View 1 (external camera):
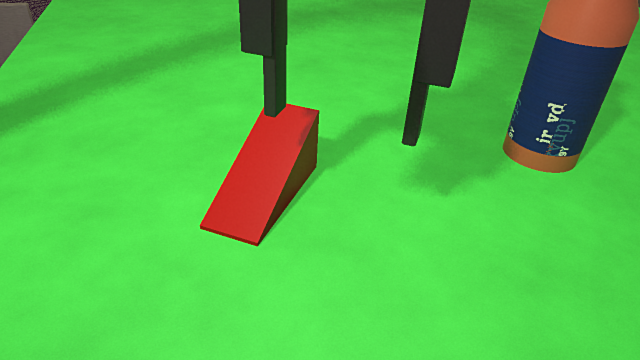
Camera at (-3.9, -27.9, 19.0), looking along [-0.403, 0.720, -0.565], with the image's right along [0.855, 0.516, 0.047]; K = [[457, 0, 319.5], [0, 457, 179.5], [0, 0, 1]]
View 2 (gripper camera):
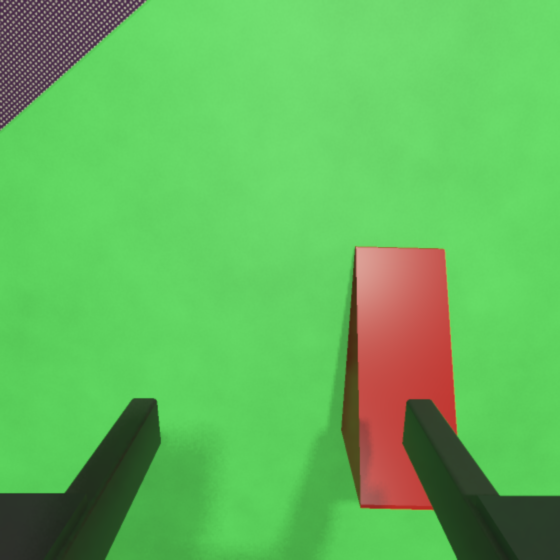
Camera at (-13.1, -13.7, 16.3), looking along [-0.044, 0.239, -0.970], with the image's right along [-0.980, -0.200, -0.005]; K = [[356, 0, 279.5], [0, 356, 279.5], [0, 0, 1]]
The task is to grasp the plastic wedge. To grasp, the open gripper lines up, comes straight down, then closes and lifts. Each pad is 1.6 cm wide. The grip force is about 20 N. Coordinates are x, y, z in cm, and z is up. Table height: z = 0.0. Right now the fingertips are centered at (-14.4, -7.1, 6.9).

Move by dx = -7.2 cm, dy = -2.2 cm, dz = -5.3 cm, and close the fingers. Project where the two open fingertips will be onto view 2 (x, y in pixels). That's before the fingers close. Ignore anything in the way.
(367, 331) and (534, 332)

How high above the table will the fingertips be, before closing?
1.6 cm

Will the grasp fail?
Yes.
